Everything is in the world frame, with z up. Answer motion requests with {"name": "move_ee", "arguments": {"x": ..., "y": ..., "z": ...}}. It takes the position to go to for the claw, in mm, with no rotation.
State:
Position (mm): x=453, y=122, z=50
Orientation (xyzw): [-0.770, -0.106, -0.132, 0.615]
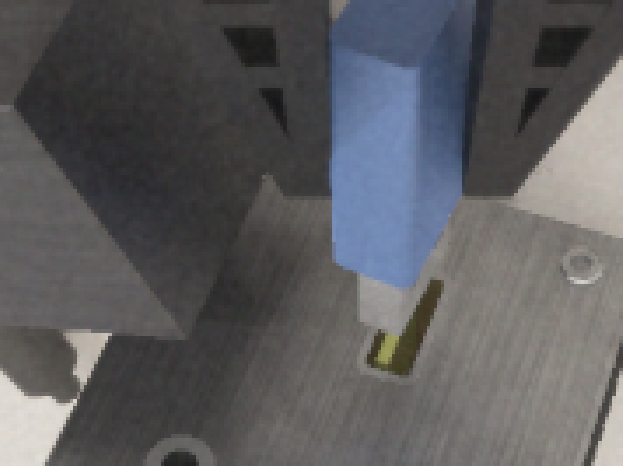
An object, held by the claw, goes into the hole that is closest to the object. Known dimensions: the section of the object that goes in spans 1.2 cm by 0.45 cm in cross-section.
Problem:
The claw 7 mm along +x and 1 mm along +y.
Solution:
{"name": "move_ee", "arguments": {"x": 460, "y": 123, "z": 50}}
